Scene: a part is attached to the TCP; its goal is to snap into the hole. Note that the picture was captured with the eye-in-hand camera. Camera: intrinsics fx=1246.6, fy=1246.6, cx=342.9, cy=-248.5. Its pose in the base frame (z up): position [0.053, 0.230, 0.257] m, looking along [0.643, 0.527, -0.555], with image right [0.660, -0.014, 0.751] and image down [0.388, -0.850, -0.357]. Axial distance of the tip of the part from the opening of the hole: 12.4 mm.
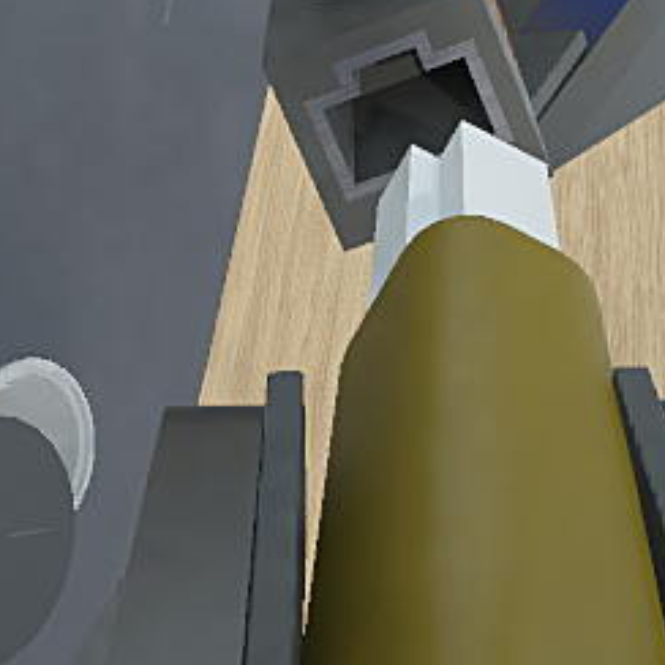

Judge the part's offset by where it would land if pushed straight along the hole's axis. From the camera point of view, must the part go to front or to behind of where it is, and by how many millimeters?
To front, 0.6 mm
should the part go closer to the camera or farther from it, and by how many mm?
closer to the camera, 0.6 mm
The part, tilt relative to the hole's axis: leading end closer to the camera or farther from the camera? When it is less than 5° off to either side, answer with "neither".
neither
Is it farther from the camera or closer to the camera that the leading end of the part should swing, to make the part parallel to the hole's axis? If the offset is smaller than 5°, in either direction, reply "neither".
neither
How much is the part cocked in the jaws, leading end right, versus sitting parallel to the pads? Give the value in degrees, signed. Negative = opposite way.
4.9
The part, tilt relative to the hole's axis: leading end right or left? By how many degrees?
Right, 4.6°
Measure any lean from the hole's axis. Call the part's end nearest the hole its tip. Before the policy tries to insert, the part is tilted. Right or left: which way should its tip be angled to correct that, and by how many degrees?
Left, 4.6 degrees
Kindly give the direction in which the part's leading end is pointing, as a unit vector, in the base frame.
[0.63, 0.65, -0.43]
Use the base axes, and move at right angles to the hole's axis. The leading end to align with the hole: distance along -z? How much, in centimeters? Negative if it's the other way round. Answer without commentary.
0.23
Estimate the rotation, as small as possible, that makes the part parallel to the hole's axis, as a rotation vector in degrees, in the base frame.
[-1, 4, 4]
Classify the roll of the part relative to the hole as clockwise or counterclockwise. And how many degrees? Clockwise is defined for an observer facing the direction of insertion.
Counterclockwise, 41.1°
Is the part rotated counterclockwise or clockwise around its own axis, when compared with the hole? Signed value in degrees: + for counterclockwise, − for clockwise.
41.1
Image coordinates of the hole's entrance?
[409, 121]
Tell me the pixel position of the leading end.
[464, 207]
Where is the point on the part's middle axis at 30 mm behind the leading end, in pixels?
[473, 541]
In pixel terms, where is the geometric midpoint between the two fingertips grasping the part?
[457, 441]
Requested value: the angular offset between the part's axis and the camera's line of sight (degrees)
29.2°
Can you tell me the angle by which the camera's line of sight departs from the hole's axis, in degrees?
27.6°
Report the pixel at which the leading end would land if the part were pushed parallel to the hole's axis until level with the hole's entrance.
[449, 122]
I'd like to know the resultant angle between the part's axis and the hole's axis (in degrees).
5.2°
